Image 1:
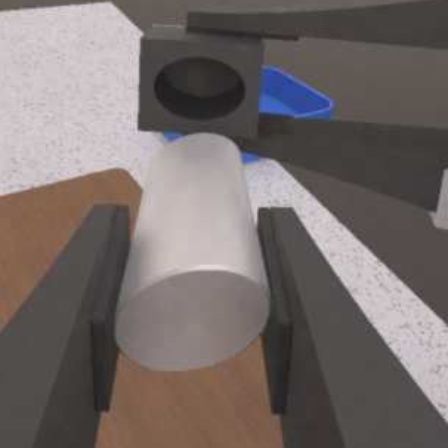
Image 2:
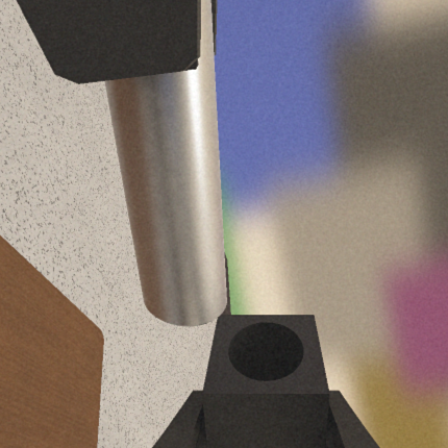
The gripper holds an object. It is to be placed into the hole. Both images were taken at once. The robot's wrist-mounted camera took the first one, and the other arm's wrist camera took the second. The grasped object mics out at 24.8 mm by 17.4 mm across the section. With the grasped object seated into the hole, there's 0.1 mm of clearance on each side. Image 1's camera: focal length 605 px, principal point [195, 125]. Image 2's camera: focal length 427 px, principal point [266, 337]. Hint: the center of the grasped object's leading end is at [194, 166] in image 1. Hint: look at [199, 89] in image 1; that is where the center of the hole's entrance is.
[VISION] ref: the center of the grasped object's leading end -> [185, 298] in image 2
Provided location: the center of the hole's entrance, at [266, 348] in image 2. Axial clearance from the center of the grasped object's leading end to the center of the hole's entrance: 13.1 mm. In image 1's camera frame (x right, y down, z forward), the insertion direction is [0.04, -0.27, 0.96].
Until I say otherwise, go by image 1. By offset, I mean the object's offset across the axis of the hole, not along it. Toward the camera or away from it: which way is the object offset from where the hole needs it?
Away

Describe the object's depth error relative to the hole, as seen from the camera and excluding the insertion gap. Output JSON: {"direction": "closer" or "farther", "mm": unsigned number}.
{"direction": "farther", "mm": 17.6}

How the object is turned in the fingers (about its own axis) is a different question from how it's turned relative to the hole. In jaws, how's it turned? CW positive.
-21°

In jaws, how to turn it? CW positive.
+21°

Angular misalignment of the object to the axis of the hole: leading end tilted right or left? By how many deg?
2° left

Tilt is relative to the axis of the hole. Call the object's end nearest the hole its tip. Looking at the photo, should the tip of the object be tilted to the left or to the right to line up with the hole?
To the right.

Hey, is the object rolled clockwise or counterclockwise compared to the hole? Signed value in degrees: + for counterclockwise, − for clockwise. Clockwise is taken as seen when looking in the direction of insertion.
23

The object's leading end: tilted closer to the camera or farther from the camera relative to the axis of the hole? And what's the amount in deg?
0°
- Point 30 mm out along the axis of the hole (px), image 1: [194, 118]
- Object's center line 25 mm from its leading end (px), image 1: [193, 205]
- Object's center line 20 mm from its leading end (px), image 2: [174, 206]
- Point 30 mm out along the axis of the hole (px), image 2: [266, 221]
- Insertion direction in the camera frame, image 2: [0.00, 0.85, 0.52]
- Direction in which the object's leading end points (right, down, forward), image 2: [0.00, 0.83, 0.56]
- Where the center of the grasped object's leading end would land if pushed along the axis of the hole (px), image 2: [190, 348]
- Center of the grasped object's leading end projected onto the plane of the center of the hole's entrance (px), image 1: [196, 150]

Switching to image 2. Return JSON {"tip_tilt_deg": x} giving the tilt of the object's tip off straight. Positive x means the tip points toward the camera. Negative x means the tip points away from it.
{"tip_tilt_deg": -2}

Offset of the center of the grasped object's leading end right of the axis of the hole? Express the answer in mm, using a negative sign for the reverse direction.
-17.6

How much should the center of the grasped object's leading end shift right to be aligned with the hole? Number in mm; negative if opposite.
17.6
